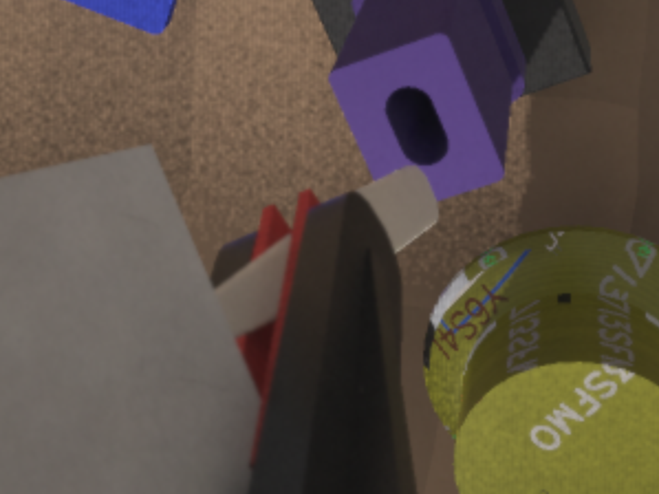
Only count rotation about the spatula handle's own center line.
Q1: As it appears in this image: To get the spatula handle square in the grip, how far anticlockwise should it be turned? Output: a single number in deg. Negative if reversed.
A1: 0
